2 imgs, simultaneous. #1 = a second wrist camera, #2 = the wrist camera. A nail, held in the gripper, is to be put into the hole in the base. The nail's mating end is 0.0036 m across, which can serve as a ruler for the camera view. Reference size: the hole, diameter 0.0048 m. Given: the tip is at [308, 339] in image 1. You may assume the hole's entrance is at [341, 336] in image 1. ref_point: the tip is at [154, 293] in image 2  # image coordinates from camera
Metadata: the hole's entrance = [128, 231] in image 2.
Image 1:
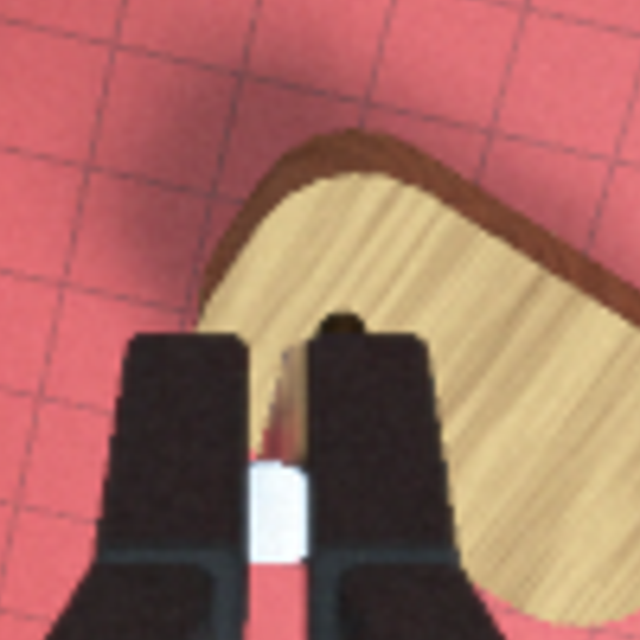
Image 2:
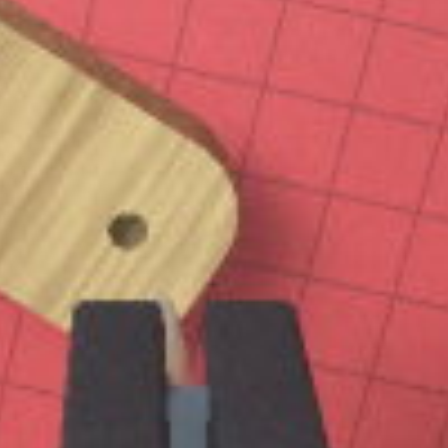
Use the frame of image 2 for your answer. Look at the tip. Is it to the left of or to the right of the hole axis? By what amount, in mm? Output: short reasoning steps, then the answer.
Tip at [154, 293], hole at [128, 231]
Gap along the axis ≈ 11.0 mm
Pushed straight in, it lands at [153, 261]
Its miss has a component of 25.2 px right
Scale that way ≈ 8.3 px/mm
Offset = 25.2 / 8.3 = 3.0 mm
=> 3.0 mm right
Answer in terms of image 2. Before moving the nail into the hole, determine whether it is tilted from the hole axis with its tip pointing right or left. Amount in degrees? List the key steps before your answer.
Tip at [154, 293]
30 mm back along its center line: [185, 401]
If it were straight, that would be at [158, 402]
The difference has a component of 27.0 px right
At about 10.16 px/mm, that's 27.0 / 10.16 = 2.7 mm
Its back end leans asin(2.7 / 30) = 5° that way, so its tip points left
=> 5° left
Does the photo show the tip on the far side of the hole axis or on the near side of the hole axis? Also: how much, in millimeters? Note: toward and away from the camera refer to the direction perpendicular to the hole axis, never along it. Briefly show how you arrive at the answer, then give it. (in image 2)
Image 2: tip at [154, 293], hole at [128, 231]
Image 1: tip at [308, 339], hole at [341, 336]
Let g be the gap along the axis, d the offset away from image 2's camera, and s the offset to the right in image 2
s ≈ 3.0 mm
In image 2 it looks 7.1 mm out along the axis: 0.32 g + 0.95 d - 0.02 s = 7.1
In image 1 it looks 0.1 mm out along the axis: 0.35 g - 0.93 d - 0.06 s = 0.1
Solving: g = 11.0 mm, d = 3.8 mm
=> 3.8 mm to the far side
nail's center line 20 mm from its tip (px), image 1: [287, 431]
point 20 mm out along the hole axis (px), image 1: [346, 423]
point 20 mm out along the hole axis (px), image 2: [127, 290]
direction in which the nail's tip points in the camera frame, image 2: [-0.09, -0.27, 0.96]
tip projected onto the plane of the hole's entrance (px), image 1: [306, 295]
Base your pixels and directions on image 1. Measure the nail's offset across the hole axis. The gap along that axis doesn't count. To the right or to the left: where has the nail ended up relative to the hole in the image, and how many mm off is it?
To the left, 2.9 mm
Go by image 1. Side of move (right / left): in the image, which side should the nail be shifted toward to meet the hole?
Right
